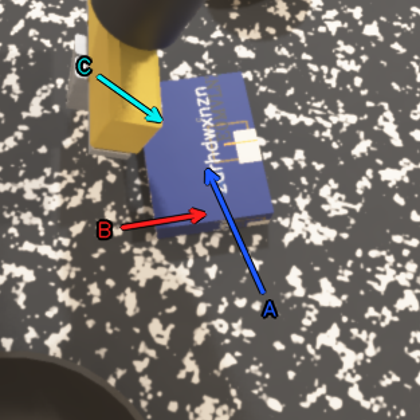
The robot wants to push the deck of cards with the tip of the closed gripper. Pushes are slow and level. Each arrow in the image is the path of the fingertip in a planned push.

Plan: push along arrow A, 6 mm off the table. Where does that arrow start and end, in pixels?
From (262, 292) to (207, 171)

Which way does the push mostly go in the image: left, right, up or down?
up

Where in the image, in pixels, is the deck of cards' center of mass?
(200, 152)

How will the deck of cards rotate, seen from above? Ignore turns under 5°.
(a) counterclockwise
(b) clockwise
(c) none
c
